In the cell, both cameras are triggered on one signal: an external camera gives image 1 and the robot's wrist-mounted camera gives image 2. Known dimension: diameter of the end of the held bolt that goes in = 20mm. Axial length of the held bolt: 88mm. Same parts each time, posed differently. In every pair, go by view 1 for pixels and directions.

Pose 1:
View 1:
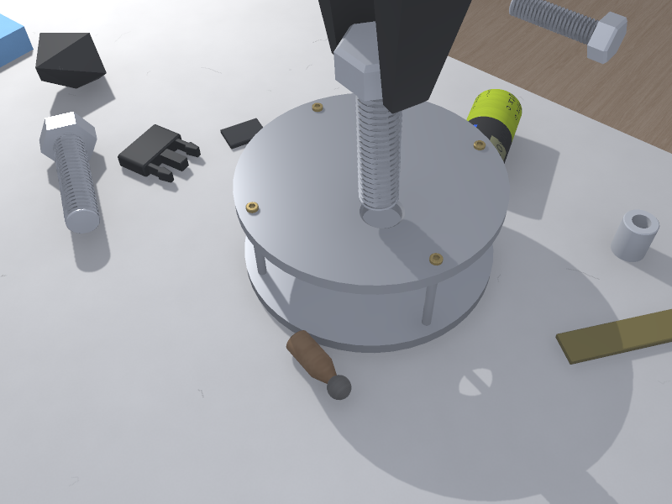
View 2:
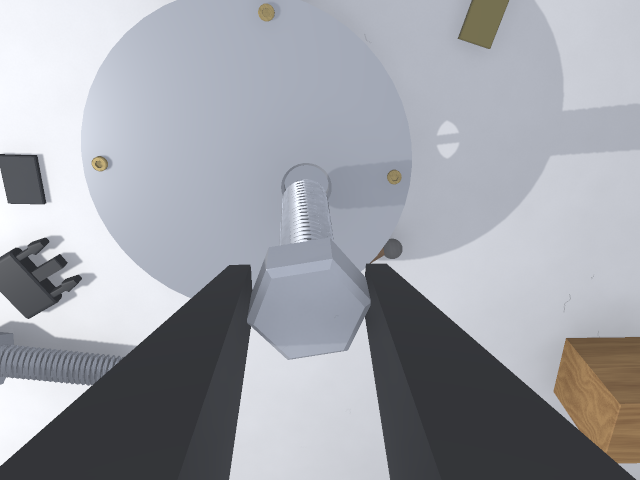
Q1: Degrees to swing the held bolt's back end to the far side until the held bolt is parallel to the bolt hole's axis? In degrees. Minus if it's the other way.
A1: 2
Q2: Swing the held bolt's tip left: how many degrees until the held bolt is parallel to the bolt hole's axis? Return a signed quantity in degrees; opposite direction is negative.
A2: 2
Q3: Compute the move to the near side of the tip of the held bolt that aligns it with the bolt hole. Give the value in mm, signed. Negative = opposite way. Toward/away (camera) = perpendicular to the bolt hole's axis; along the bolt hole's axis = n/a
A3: -1
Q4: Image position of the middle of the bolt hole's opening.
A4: [382, 211]

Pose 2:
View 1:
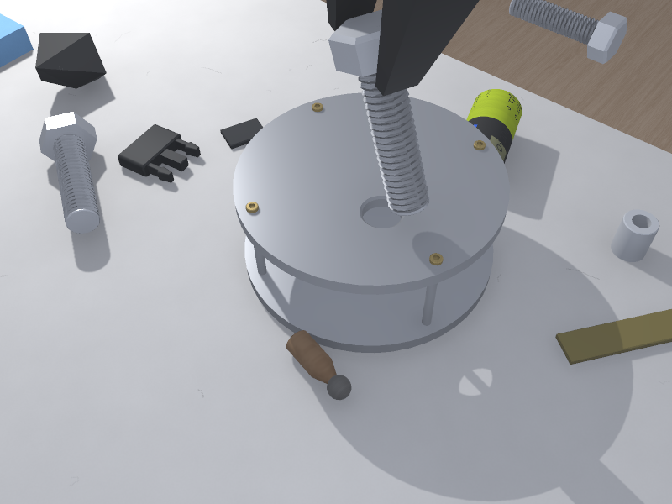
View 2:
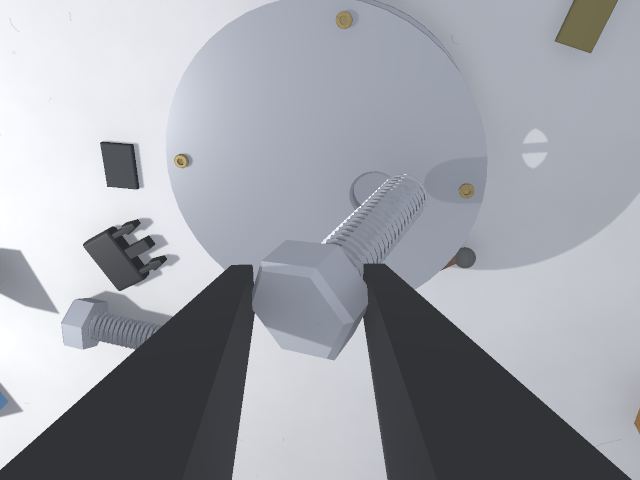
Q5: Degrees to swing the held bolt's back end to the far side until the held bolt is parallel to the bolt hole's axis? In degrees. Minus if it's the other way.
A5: -13
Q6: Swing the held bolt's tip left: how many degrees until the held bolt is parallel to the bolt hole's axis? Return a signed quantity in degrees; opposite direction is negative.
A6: 15
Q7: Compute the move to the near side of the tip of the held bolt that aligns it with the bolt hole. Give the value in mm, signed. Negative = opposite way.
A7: -7
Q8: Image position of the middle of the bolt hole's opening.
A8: [382, 211]

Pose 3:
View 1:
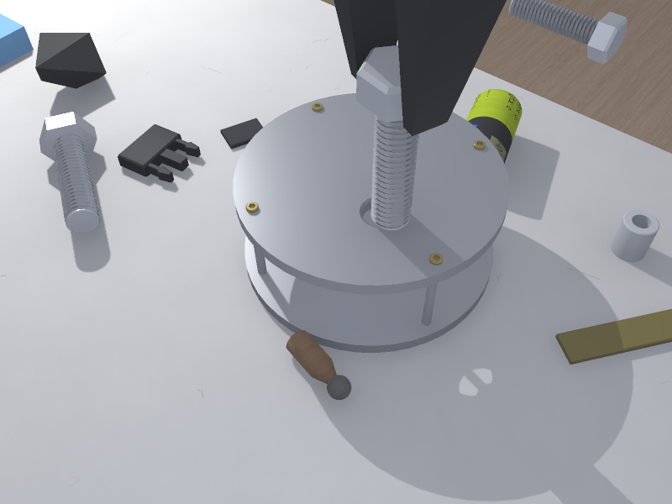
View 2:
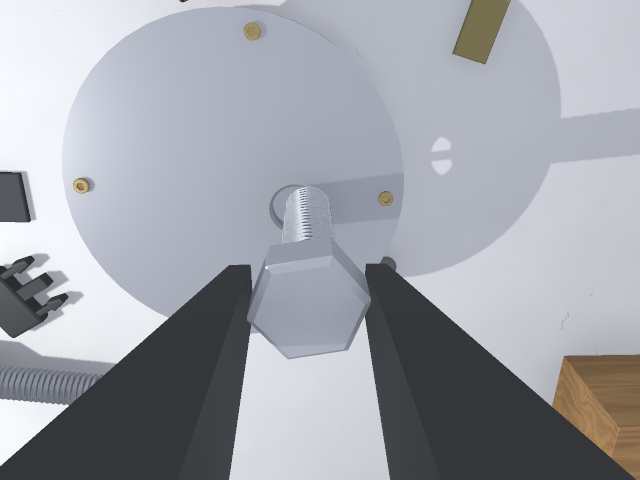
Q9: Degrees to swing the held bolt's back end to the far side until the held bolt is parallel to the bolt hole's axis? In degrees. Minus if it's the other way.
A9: 0
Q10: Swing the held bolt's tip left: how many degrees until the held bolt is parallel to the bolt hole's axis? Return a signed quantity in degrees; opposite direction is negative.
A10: 0
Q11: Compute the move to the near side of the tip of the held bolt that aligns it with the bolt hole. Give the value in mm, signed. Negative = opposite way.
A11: -4
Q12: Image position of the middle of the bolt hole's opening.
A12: [382, 211]

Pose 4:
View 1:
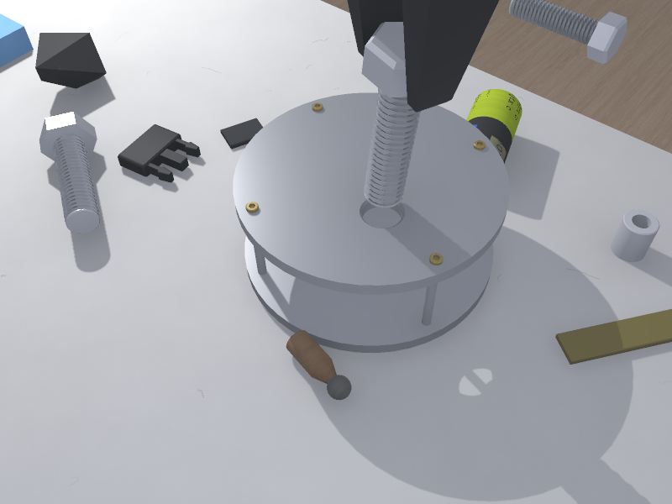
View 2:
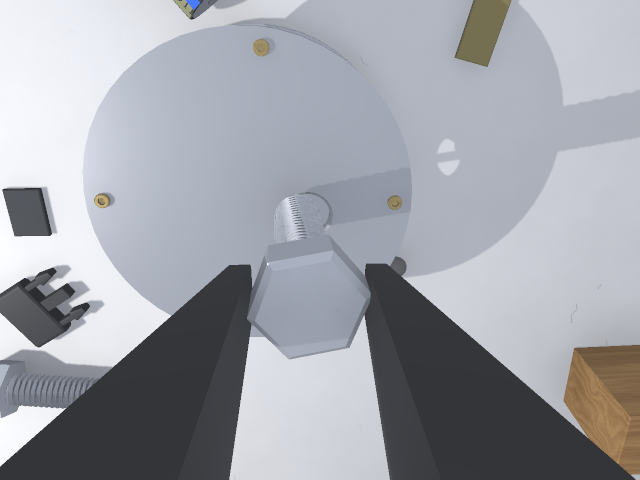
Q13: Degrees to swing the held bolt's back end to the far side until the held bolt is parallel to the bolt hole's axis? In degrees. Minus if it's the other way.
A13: 1
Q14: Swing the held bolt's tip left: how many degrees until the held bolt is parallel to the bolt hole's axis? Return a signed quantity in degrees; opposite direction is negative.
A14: -5
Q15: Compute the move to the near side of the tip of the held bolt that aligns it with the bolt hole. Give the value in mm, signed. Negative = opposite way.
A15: 5
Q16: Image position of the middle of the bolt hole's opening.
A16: [382, 211]

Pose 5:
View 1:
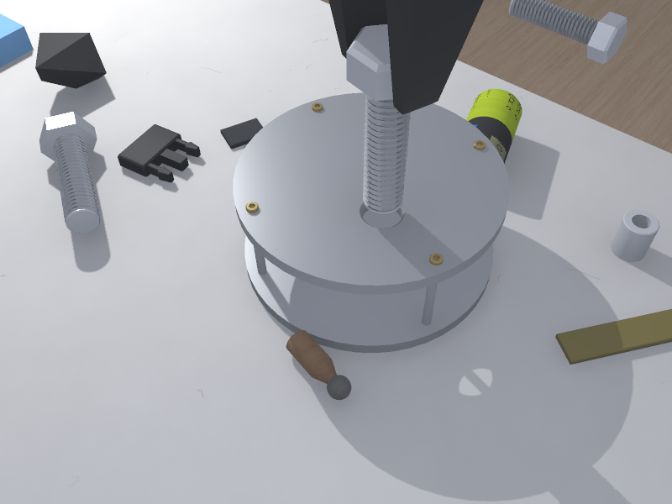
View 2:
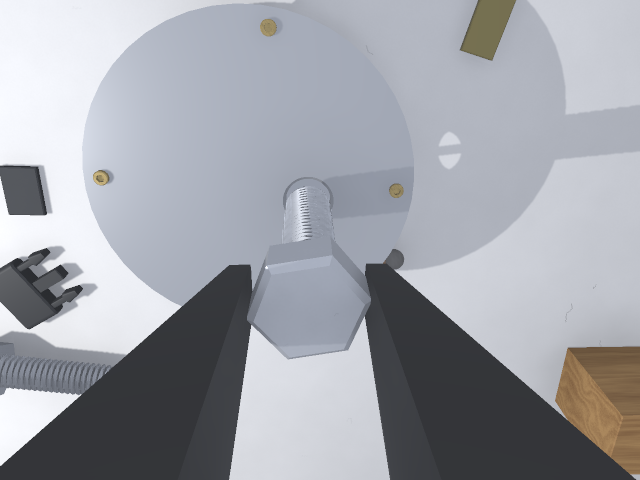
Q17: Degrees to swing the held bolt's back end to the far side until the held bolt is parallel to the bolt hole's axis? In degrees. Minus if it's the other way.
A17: 0
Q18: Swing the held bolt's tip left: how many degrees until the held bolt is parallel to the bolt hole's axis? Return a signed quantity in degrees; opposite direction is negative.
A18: 0
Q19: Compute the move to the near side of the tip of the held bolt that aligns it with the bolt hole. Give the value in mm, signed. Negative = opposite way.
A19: 0
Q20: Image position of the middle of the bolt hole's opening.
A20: [382, 211]
